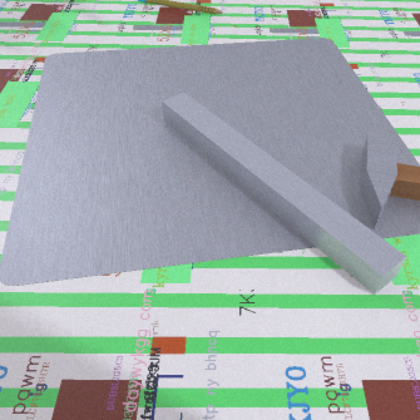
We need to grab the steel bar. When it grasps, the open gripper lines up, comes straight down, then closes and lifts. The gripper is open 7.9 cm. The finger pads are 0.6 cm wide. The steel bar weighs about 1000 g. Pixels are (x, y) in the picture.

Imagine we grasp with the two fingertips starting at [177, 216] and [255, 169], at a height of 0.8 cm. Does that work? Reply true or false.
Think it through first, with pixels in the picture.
Way in: a finger hits the steel bar at [258, 158].
Answer: false
